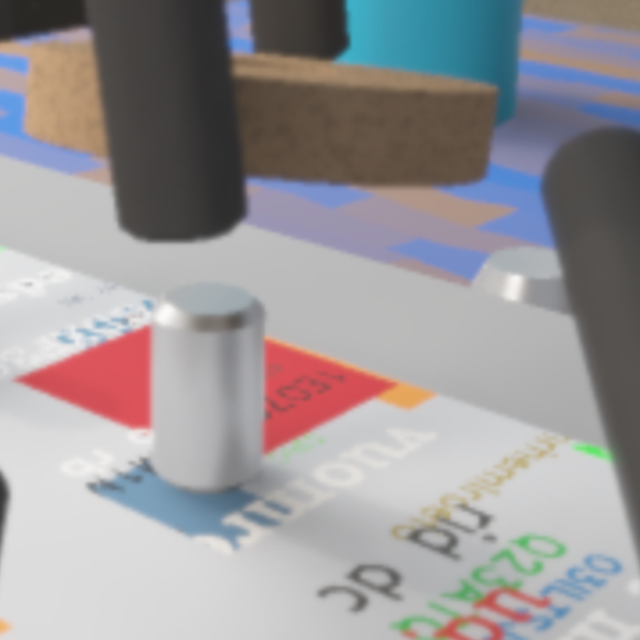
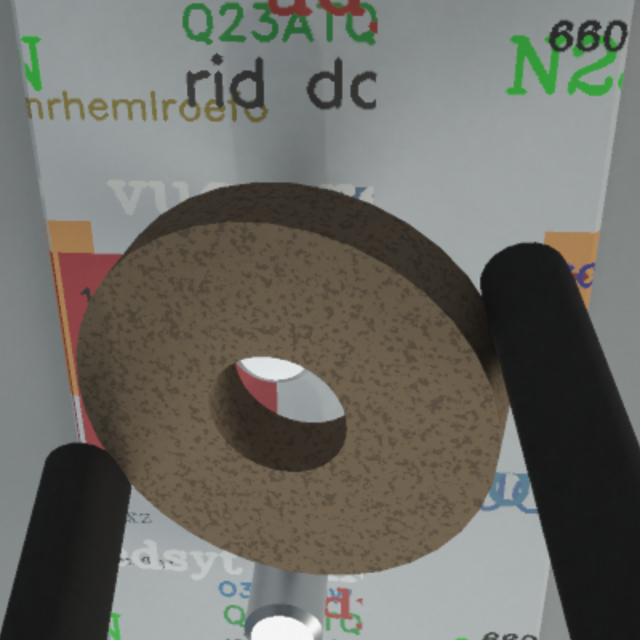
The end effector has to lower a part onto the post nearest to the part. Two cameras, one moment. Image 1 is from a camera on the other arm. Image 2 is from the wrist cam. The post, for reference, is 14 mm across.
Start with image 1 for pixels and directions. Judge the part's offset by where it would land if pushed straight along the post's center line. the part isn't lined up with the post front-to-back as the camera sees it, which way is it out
forward, toward the camera
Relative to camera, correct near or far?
Far
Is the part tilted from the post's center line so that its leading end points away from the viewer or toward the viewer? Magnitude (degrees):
10 deg toward
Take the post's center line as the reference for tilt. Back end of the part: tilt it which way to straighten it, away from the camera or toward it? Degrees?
Toward the camera, 10°
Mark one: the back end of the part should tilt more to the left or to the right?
left
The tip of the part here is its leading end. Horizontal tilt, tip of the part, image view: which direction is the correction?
Right
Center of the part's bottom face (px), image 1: [254, 151]
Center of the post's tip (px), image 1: [208, 298]
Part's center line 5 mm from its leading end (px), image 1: [258, 106]
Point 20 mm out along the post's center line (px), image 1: [209, 140]
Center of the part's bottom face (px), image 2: [299, 368]
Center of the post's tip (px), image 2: [273, 349]
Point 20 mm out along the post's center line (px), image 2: [257, 432]
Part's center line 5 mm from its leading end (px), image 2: [287, 392]
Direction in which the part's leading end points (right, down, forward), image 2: [0.31, -0.55, 0.77]
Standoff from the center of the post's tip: 22.1 mm
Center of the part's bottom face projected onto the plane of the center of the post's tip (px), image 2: [313, 280]
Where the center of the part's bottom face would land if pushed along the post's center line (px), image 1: [251, 337]
